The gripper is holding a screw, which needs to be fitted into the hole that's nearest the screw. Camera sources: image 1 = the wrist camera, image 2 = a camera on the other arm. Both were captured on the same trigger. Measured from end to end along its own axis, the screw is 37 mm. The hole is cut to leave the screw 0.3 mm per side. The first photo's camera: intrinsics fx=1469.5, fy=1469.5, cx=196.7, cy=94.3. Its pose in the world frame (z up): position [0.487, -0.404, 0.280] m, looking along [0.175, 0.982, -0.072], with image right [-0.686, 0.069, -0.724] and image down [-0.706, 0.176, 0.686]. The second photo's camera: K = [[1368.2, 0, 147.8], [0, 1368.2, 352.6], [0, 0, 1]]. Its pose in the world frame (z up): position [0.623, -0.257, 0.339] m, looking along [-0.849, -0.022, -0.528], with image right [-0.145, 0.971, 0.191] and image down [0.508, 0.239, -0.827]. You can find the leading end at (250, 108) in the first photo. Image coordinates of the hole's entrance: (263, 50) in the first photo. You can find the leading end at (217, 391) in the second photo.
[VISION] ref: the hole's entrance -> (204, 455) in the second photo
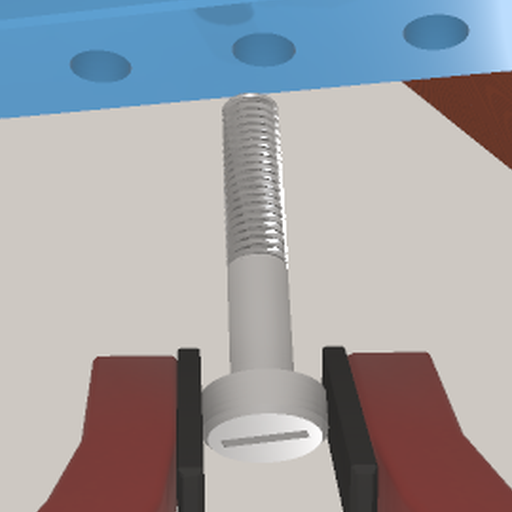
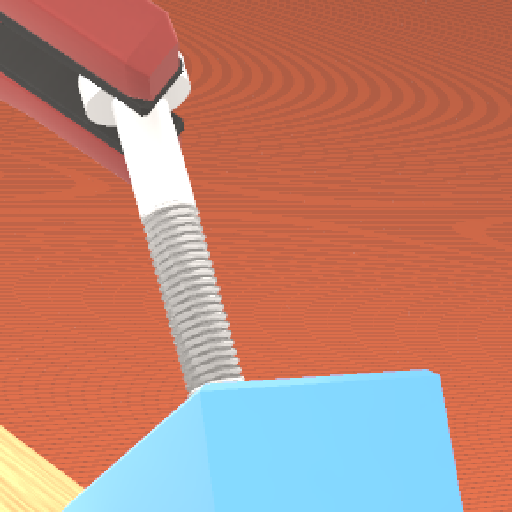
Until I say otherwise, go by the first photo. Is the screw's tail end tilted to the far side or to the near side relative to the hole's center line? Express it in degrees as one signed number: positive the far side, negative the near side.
-7

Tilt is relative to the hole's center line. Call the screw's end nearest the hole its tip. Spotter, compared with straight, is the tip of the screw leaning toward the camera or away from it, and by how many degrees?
Away from the camera, 7°

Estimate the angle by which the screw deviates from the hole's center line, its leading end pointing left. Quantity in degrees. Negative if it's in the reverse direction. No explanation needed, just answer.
3

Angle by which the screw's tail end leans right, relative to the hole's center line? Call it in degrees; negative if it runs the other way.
3

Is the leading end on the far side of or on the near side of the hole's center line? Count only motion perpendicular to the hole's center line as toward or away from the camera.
Far side
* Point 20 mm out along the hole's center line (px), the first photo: (260, 223)
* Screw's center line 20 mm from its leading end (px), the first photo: (257, 275)
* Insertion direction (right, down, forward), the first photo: [0.04, -0.86, 0.51]
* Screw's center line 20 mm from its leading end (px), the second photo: (167, 209)
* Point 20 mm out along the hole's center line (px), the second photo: (179, 262)
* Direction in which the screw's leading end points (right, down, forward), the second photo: [0.24, 0.93, -0.28]
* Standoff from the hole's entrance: 6.0 mm
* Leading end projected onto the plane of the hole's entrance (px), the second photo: (225, 451)
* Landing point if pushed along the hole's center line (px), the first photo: (251, 59)

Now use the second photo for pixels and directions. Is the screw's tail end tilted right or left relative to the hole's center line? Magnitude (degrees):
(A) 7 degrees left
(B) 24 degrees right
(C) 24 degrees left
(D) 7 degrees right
A

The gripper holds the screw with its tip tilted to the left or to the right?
The tip is tilted to the right.

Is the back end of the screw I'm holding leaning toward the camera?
No.

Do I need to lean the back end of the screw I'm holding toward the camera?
Yes.

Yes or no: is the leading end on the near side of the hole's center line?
Yes

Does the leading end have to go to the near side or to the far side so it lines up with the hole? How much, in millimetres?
1.2 mm to the far side
